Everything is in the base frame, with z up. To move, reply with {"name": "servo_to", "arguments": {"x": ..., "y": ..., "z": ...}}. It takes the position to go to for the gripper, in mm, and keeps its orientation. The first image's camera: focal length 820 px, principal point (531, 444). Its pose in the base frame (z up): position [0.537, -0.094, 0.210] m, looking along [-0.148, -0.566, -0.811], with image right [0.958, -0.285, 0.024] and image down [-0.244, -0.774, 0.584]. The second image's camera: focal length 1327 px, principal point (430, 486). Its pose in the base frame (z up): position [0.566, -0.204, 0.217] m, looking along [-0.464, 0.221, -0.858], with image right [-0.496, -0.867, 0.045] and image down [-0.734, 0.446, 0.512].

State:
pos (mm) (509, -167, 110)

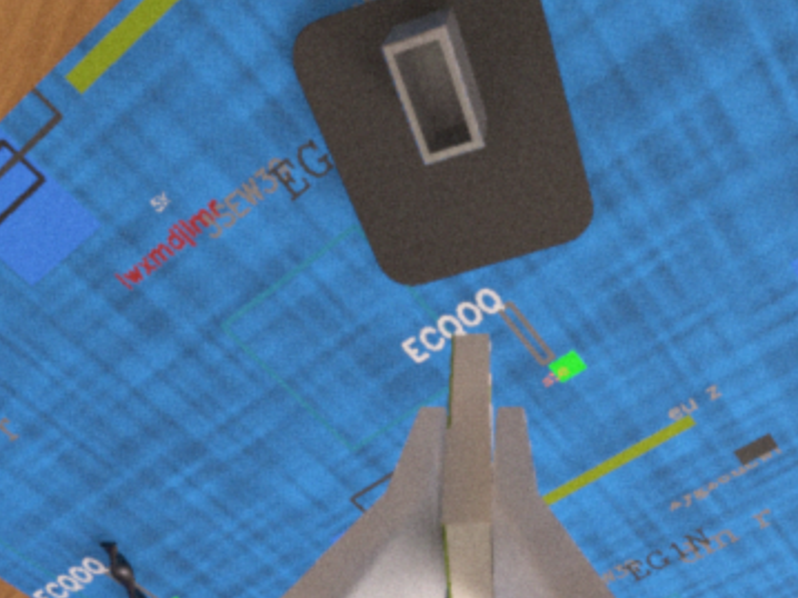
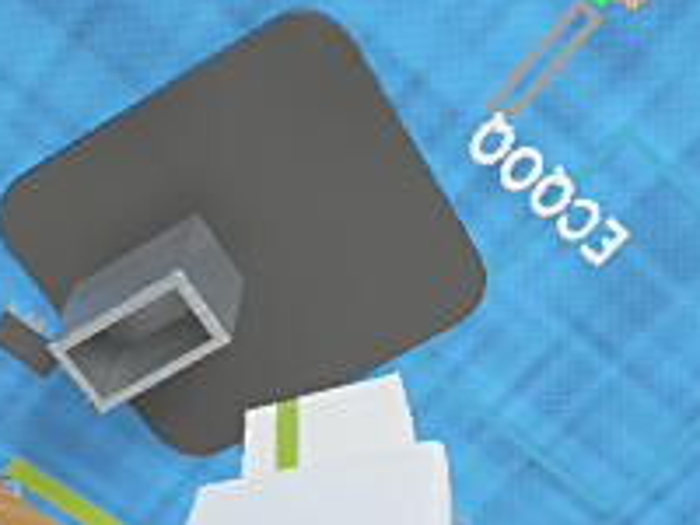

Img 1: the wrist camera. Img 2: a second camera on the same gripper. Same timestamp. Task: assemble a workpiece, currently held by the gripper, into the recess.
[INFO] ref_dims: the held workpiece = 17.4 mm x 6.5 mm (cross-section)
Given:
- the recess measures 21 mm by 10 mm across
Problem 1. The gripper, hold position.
{"name": "servo_to", "arguments": {"x": 509, "y": -167, "z": 110}}

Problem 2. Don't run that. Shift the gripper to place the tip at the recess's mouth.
{"name": "servo_to", "arguments": {"x": 511, "y": -132, "z": 55}}
